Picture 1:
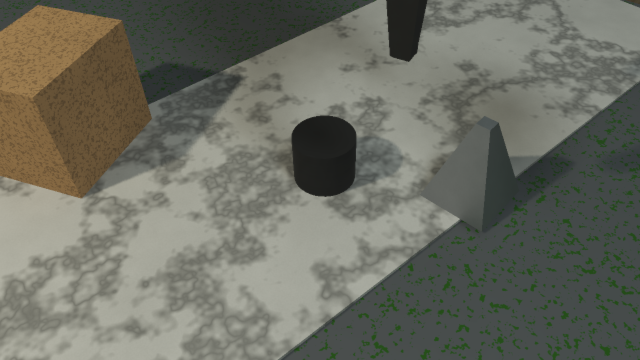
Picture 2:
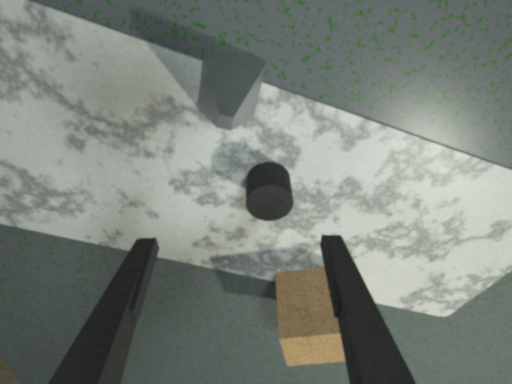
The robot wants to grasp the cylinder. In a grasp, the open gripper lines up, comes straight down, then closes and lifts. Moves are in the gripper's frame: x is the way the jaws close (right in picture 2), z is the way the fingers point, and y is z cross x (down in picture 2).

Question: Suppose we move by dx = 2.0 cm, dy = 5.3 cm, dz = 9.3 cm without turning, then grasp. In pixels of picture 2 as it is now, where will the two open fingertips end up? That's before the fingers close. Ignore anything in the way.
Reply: (223, 197) and (320, 195)

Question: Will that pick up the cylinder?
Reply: Yes.
